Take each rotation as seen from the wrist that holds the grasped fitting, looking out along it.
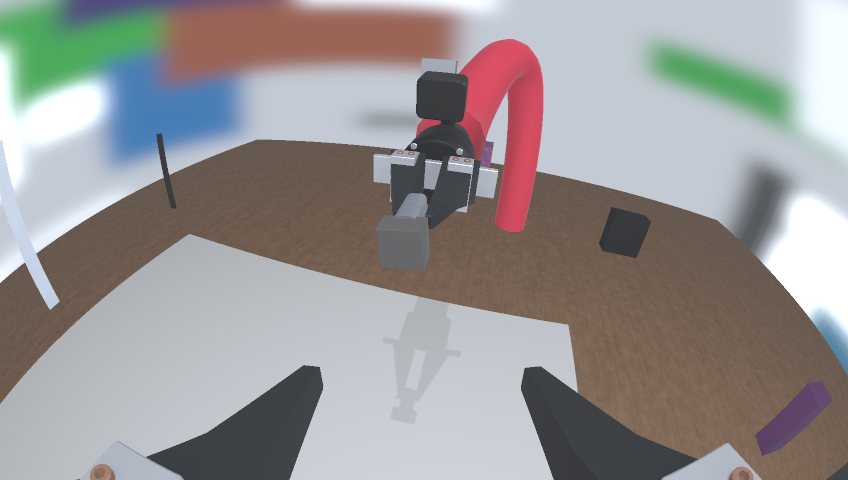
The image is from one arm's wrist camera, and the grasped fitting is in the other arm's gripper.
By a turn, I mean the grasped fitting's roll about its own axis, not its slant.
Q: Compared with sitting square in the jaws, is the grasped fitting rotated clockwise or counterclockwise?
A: Clockwise
